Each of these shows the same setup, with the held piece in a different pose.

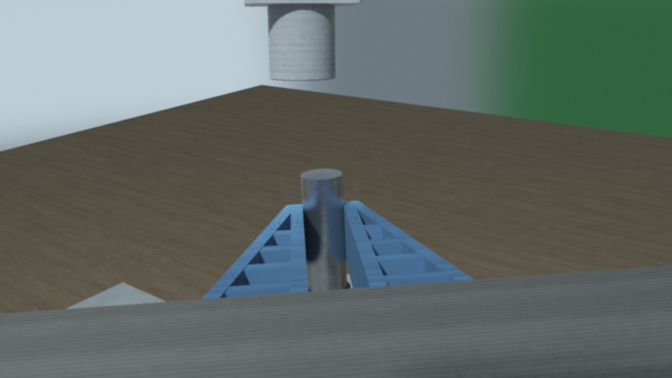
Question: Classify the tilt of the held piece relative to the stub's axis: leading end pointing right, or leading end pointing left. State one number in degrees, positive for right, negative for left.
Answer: -2
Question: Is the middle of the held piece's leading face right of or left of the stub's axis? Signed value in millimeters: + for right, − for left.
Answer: -3.3
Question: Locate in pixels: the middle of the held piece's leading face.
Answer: (302, 78)
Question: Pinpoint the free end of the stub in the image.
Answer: (321, 174)
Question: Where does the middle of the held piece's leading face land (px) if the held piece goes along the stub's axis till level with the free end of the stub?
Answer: (308, 175)

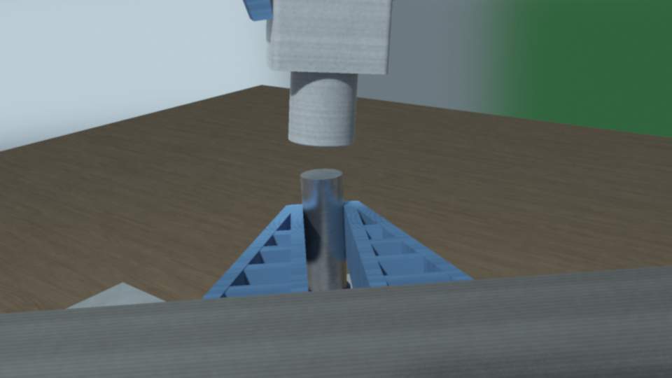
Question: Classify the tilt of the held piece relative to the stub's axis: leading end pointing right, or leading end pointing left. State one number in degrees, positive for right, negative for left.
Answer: -5
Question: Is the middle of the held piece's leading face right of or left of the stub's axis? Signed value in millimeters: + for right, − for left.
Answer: +0.4
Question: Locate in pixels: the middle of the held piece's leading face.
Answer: (321, 140)
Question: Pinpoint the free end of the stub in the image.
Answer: (321, 174)
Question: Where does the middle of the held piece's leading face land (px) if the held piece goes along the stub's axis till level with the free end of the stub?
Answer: (323, 178)

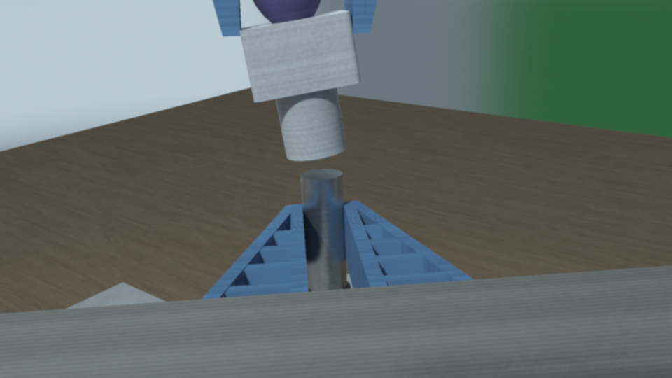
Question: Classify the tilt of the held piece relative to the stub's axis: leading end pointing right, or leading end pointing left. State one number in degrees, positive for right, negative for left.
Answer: +7
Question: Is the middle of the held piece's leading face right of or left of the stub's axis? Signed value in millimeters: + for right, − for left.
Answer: -0.8
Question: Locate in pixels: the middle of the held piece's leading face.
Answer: (317, 152)
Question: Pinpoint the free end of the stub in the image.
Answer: (321, 174)
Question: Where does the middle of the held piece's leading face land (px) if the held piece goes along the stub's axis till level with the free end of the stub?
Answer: (317, 167)

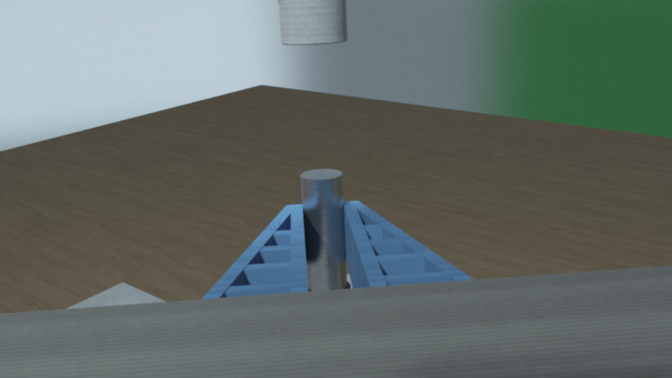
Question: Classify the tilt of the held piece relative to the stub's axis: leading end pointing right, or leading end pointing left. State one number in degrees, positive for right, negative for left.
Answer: 0
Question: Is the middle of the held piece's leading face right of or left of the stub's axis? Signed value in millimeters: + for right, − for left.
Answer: 0.0
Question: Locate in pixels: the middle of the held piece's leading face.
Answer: (314, 42)
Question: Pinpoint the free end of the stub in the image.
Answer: (321, 174)
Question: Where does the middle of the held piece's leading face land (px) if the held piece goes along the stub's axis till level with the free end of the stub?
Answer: (321, 174)

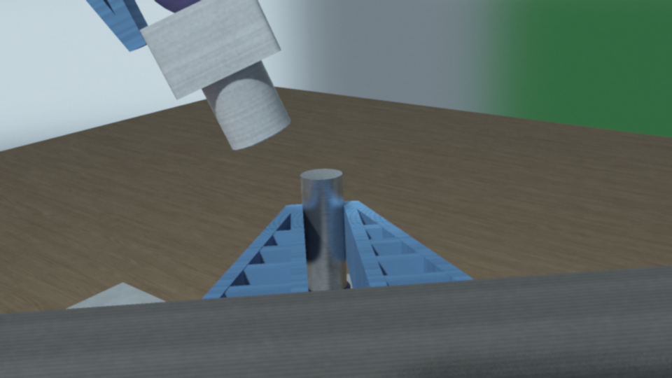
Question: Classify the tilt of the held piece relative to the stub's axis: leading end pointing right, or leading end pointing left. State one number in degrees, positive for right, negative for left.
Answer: +22
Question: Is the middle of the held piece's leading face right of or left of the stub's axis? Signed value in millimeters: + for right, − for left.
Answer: -14.1
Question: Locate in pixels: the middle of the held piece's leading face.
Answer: (262, 135)
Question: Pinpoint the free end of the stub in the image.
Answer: (321, 174)
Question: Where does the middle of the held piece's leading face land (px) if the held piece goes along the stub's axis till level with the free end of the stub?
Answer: (265, 177)

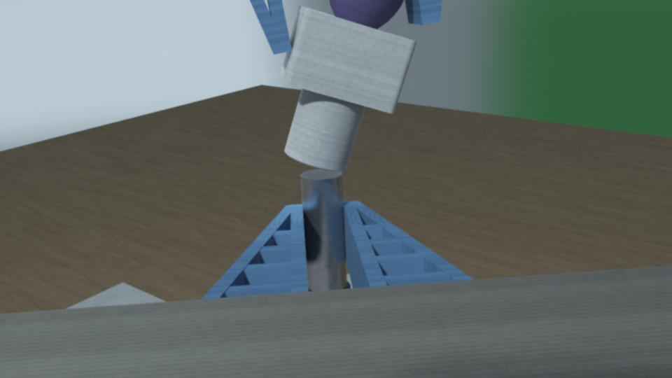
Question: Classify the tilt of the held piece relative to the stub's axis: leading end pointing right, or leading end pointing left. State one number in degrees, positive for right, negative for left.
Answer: -19
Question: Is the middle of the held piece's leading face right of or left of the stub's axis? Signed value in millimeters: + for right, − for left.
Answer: -1.3
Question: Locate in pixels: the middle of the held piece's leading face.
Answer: (315, 160)
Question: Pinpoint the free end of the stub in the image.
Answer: (321, 174)
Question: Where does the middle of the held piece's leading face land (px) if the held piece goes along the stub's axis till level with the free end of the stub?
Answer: (316, 177)

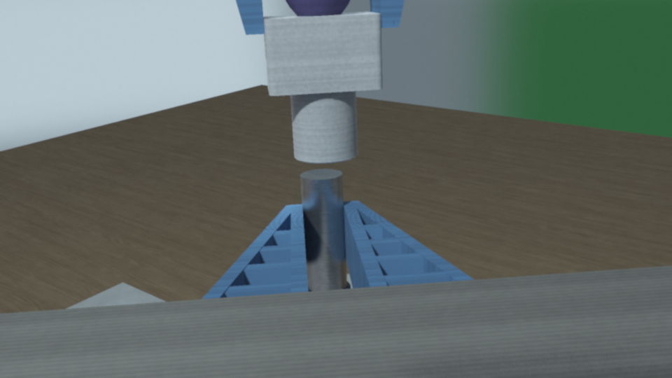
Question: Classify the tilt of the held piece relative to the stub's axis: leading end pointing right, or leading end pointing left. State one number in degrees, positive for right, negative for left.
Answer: 0
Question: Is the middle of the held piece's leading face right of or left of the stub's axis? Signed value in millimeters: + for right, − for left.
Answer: +1.4
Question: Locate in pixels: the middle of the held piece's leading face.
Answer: (326, 155)
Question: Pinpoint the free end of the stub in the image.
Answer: (321, 174)
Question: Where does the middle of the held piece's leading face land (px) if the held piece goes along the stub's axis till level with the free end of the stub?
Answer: (327, 173)

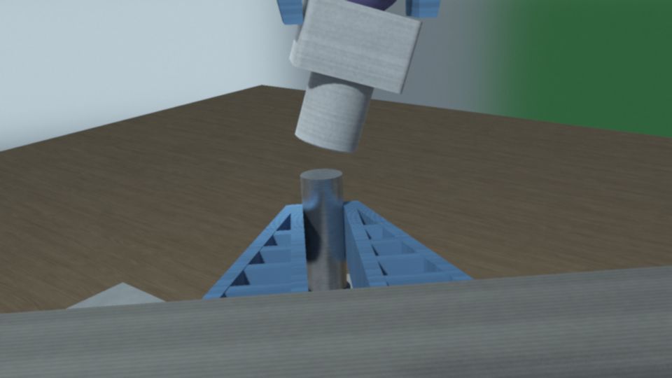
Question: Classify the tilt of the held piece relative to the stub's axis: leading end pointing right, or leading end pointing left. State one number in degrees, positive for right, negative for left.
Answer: -18
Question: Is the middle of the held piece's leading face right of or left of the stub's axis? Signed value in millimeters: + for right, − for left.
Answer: +1.5
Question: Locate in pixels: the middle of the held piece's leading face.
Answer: (325, 142)
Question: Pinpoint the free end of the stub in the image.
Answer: (321, 174)
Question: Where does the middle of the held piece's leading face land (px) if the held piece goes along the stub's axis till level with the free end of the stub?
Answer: (327, 172)
